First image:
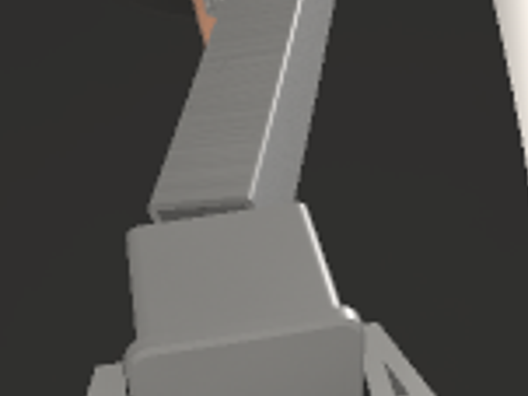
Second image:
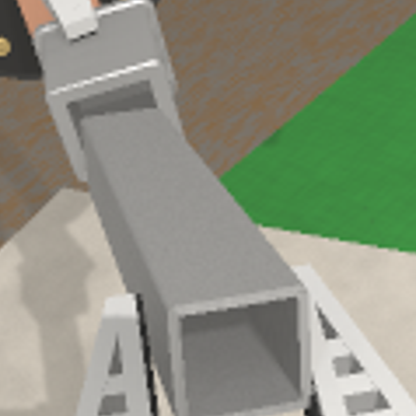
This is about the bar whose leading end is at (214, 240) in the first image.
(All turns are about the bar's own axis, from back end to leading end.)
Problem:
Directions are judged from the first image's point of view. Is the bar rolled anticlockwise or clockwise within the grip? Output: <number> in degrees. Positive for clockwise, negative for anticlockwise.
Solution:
-3
